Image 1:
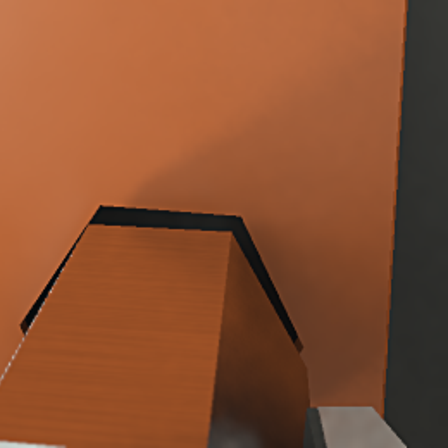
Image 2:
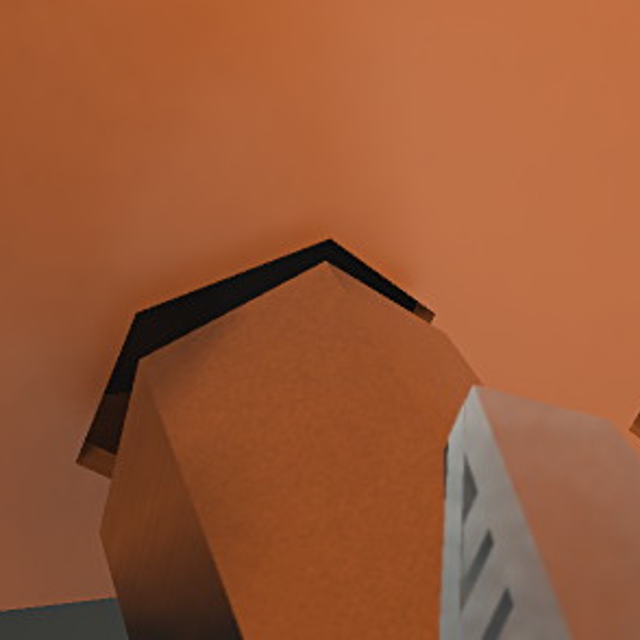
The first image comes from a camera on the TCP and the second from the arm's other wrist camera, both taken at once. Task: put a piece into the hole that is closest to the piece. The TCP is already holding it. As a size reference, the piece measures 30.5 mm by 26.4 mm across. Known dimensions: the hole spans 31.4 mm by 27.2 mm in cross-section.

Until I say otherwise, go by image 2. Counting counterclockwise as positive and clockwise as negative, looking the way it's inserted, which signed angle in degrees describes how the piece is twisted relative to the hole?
4.4°

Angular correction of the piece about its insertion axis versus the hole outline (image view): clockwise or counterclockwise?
clockwise

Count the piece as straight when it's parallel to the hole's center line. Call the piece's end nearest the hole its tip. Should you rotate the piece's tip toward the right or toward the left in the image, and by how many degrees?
Toward the right, 5.0°

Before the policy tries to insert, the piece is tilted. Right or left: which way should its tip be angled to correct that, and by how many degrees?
Right, 5.0 degrees

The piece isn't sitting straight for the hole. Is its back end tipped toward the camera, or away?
Toward

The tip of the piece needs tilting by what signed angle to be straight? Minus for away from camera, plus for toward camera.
+7.5°

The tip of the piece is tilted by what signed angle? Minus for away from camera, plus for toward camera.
-7.5°
